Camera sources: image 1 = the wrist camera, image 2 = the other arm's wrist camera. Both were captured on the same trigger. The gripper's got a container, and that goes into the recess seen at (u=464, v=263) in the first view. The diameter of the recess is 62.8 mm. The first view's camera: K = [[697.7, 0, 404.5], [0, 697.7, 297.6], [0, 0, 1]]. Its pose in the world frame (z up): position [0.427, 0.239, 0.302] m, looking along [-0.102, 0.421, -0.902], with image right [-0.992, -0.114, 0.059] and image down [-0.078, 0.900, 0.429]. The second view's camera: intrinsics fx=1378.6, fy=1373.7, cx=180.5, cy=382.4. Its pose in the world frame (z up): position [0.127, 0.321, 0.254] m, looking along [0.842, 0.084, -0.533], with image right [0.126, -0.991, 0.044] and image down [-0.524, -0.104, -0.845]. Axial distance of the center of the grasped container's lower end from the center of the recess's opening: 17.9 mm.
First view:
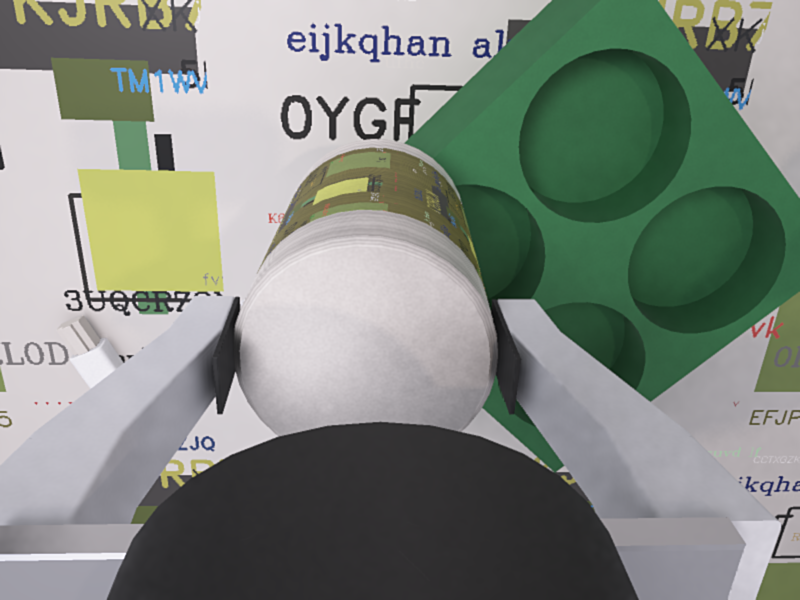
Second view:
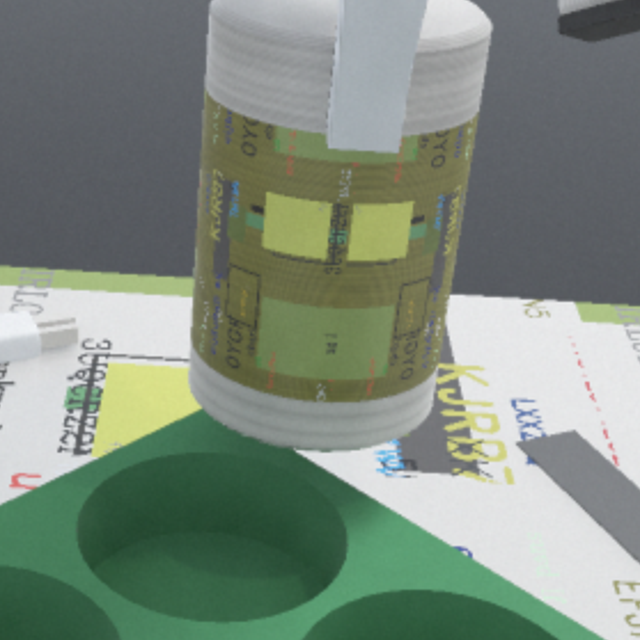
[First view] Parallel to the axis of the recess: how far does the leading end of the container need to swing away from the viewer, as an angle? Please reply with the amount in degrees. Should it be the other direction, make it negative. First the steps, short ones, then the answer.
Leading end at [377, 224]
50 mm back along its center line: [372, 282]
If it were straight, that would be at [381, 283]
The difference has a component of 2.5 px toward the viewer
At about 3.26 px/mm, that's 2.5 / 3.26 = 0.8 mm
Its back end leans asin(0.8 / 50) = 1° that way, so its leading end points away from the viewer
Answer: -1
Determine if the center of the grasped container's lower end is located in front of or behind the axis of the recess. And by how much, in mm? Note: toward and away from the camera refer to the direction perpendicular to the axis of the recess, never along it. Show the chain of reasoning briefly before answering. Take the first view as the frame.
The first view: leading end at [377, 224], recess at [464, 263]
The second view: leading end at [309, 391], recess at [212, 530]
Let g be the gap along the axis, d the offset away from the first view's camera, and s the offset to the right in the first view
s ≈ -27.7 mm
In the first view it looks -22.9 mm out along the axis: 0.41 g + 0.91 d + 0.11 s = -22.9
In the second view it looks 35.5 mm out along the axis: 0.79 g - 0.17 d - 0.6 s = 35.5
Solving: g = 17.5 mm, d = -29.7 mm
Answer: in front, 29.7 mm
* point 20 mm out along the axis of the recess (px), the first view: [472, 284]
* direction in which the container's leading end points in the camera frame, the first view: [-0.01, -0.43, 0.90]
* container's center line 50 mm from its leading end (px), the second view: [329, 201]
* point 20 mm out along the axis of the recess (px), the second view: [217, 460]
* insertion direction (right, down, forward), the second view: [-0.04, 0.85, 0.53]
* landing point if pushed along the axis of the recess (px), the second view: [302, 451]
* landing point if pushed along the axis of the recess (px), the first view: [376, 208]
